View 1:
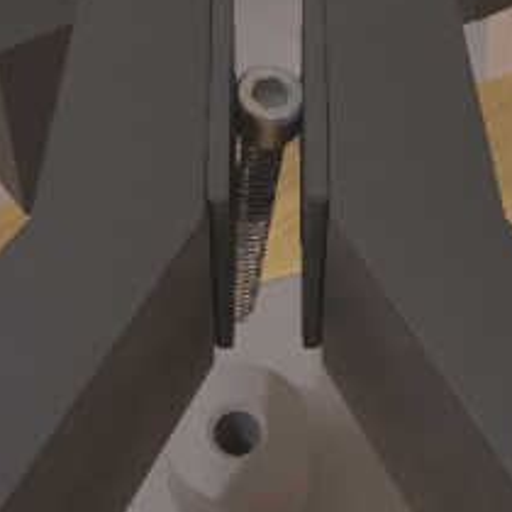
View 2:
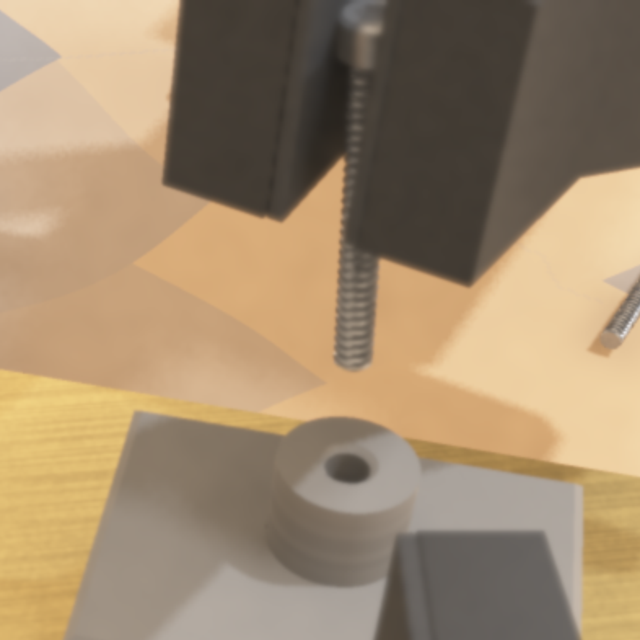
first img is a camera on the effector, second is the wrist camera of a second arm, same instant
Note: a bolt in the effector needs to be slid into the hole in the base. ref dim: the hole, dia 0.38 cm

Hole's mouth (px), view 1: (237, 429)
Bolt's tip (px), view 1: (235, 306)
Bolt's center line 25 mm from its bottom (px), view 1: (266, 116)
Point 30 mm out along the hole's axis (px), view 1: (231, 230)
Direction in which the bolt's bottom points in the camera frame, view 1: [-0.09, 0.66, 0.74]
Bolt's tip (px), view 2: (352, 361)
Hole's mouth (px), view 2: (348, 463)
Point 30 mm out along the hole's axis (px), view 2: (407, 140)
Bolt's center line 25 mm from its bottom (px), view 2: (372, 50)
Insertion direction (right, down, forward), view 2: [-0.04, 0.74, 0.67]
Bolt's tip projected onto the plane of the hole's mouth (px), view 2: (330, 490)
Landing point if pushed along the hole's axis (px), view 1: (237, 386)
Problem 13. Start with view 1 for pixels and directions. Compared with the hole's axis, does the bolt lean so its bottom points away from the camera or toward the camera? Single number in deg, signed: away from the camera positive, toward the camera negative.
0
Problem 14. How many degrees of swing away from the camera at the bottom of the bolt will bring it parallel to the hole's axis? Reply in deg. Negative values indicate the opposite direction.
0
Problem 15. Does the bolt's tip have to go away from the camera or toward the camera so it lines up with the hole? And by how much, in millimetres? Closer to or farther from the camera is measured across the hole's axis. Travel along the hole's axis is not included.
Toward, 3.7 mm
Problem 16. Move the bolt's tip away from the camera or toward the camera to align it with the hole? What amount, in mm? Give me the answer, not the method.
Toward, 3.7 mm
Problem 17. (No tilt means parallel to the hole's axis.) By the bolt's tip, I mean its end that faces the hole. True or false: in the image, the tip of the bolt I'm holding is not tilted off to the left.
False
